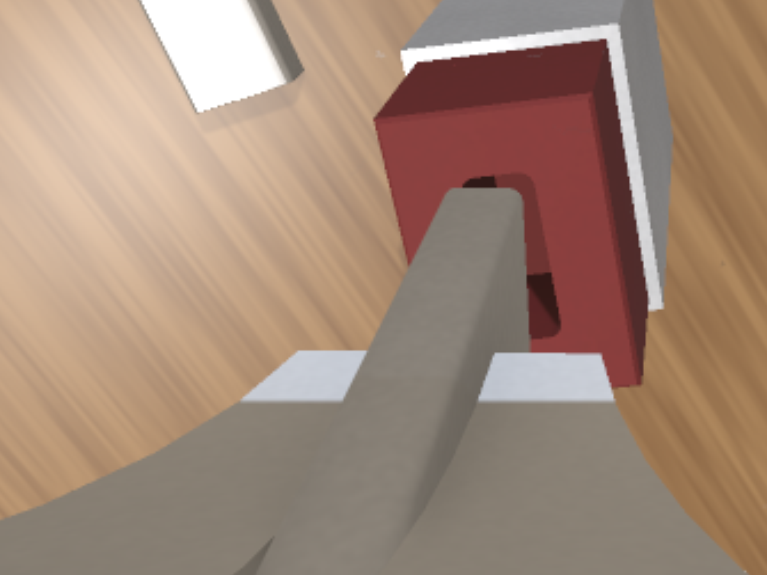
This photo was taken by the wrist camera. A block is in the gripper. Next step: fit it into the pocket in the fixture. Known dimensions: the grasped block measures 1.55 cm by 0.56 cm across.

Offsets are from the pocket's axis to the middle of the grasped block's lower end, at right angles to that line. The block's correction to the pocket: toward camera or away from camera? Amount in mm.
Away from camera, 5.5 mm.
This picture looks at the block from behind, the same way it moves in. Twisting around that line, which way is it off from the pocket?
Clockwise.
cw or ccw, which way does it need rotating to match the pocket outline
ccw
